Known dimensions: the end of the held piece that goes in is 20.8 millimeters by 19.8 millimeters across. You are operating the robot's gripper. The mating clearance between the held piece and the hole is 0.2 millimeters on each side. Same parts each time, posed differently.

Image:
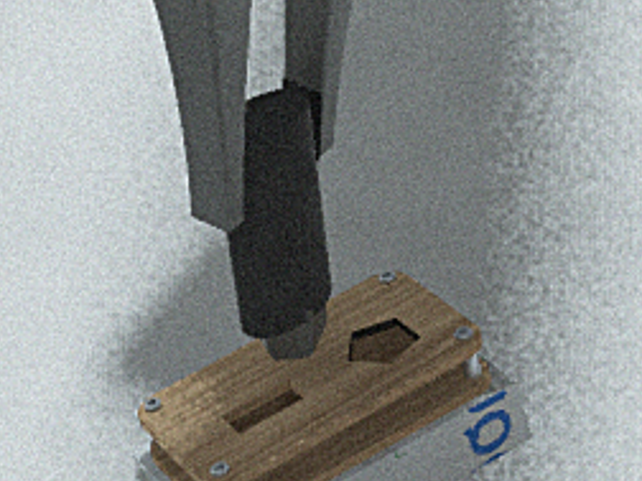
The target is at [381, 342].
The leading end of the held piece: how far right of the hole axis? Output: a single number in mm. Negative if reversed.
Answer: -23.9
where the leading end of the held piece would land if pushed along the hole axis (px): [297, 363]

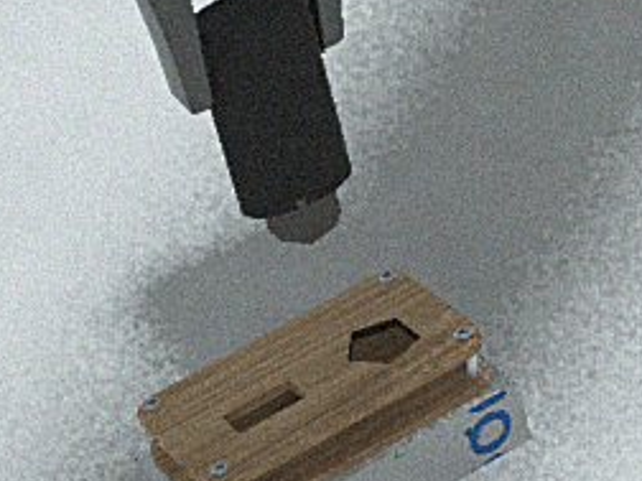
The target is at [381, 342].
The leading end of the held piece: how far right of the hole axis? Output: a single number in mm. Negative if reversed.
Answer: -11.7
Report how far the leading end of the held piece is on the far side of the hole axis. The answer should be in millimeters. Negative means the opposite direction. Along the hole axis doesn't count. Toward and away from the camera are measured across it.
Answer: 24.5
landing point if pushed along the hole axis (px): [328, 304]

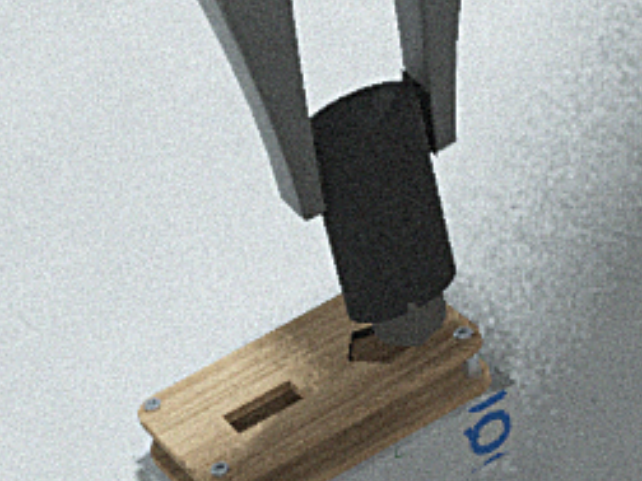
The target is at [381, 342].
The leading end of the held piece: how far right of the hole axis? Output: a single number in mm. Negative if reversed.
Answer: 8.8
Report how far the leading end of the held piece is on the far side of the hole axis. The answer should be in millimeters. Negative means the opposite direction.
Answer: -2.5
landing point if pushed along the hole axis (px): [413, 339]

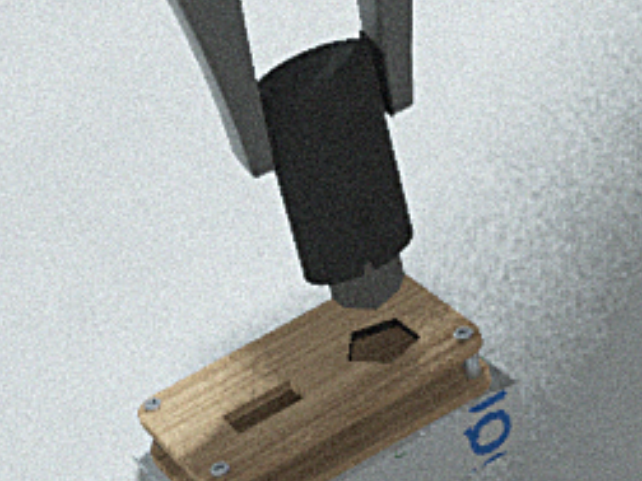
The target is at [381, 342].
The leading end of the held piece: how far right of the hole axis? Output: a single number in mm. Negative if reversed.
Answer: 0.1
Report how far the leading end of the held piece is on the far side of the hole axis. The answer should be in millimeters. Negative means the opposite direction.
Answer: 0.0
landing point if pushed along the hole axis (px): [381, 342]

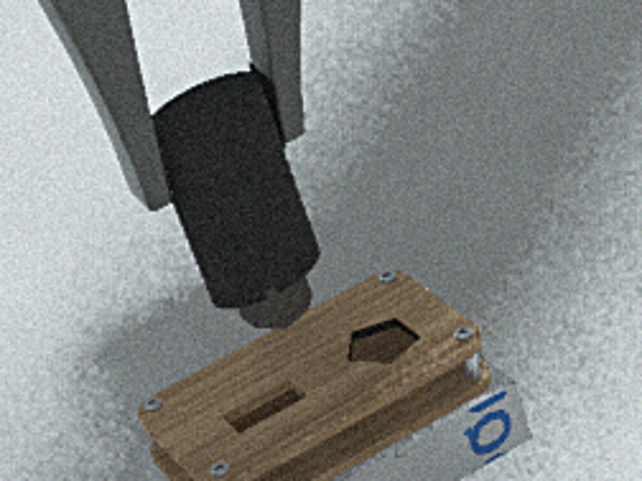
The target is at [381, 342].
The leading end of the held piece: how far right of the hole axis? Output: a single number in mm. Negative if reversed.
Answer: -24.9
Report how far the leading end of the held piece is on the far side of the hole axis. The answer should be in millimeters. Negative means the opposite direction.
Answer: 12.1
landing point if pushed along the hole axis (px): [288, 341]
